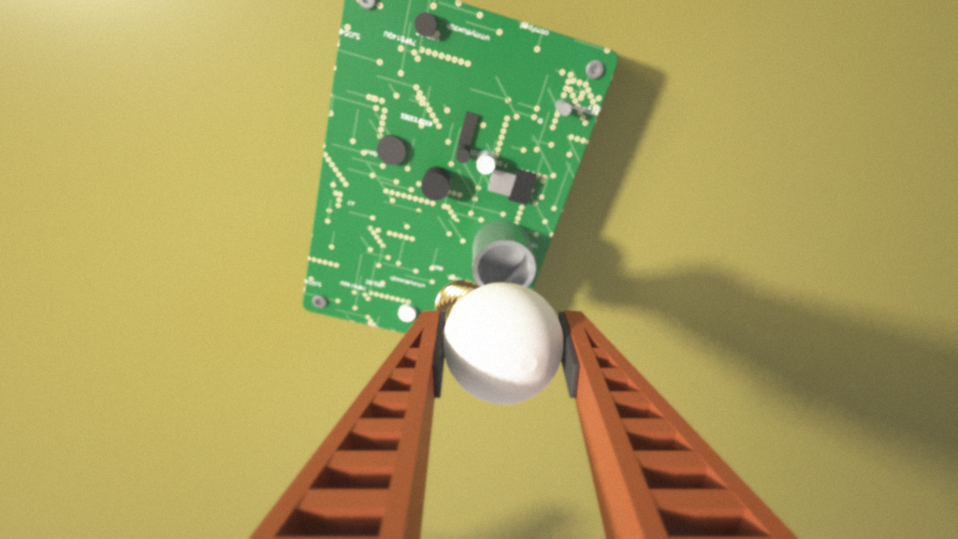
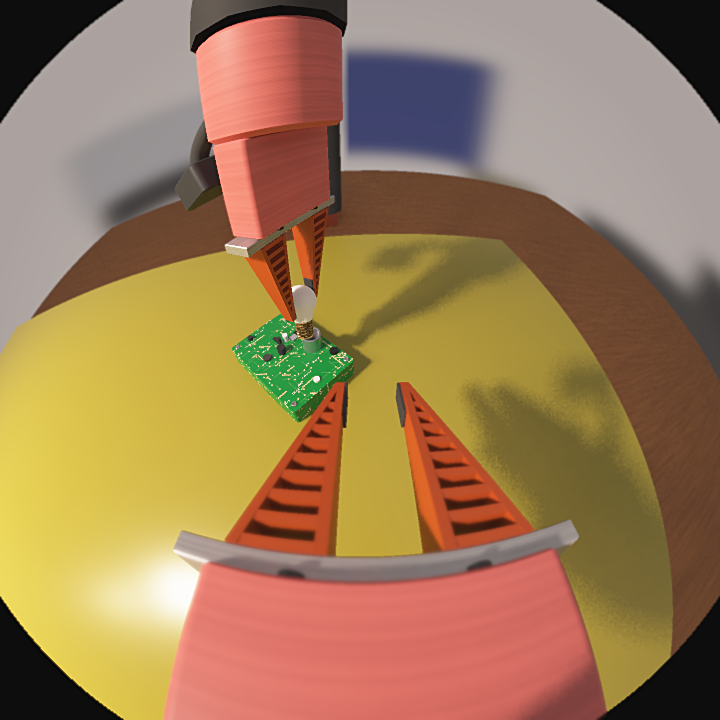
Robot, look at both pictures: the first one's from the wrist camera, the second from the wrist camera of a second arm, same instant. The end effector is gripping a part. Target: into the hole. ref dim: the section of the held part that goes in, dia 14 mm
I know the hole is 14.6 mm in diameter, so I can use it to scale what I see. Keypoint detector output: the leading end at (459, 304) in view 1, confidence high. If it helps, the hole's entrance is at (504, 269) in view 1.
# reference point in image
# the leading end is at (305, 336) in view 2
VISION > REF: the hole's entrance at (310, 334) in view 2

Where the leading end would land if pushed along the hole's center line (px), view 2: (307, 345)
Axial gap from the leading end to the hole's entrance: 11.1 mm
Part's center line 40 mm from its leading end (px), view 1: (524, 361)
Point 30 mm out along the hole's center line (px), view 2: (305, 307)
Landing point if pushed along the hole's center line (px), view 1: (461, 284)
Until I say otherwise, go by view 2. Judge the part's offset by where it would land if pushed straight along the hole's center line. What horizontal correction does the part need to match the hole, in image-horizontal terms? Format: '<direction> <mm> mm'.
right 4.4 mm
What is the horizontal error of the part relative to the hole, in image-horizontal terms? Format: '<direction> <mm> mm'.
left 4.4 mm
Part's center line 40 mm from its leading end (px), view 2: (298, 287)
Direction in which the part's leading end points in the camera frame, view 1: [-0.33, -0.20, 0.92]
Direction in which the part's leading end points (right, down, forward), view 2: [0.06, 0.88, 0.47]
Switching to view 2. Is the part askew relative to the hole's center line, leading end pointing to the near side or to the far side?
Near side
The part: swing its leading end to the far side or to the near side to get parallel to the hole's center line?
Far side
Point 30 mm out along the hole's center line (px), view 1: (510, 330)
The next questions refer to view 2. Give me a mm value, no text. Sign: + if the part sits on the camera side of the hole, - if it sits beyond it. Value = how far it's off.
11.9
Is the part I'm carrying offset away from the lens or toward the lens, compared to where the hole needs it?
It's offset toward the lens.
